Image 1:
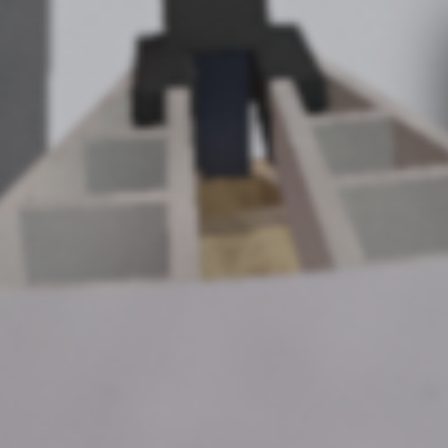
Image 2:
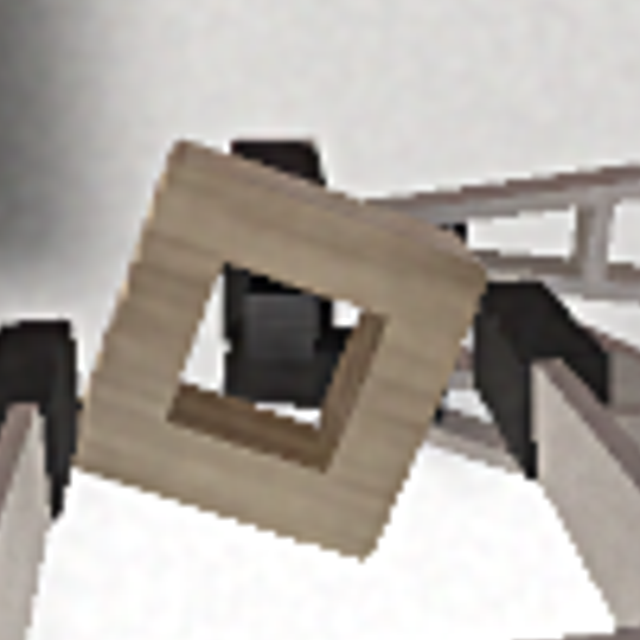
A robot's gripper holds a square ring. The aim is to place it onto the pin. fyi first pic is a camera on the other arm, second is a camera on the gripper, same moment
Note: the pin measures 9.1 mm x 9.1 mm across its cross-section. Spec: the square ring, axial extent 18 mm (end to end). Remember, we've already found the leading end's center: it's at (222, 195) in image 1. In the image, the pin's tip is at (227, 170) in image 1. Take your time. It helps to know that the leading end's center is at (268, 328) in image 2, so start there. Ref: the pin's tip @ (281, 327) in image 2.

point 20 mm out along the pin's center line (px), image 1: (232, 276)
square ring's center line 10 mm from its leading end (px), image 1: (225, 249)
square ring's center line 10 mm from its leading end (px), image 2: (273, 350)
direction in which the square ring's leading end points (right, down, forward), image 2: [0.07, -0.15, 0.99]
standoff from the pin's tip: 5.1 mm
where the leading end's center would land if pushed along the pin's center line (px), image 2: (268, 318)
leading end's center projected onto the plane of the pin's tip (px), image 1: (220, 167)
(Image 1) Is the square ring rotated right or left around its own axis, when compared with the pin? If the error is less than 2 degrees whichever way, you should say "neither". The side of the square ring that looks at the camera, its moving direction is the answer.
right
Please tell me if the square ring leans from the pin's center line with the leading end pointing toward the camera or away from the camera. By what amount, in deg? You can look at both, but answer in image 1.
away, 3 degrees
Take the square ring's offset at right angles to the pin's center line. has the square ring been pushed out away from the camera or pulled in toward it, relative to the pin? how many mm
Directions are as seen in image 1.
pushed out away from the camera, 1.7 mm
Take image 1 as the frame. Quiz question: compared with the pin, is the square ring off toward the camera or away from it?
Away from it
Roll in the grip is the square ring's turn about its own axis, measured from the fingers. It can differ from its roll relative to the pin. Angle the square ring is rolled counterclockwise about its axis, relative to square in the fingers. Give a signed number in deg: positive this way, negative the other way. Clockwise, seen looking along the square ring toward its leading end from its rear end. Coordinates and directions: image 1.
-24
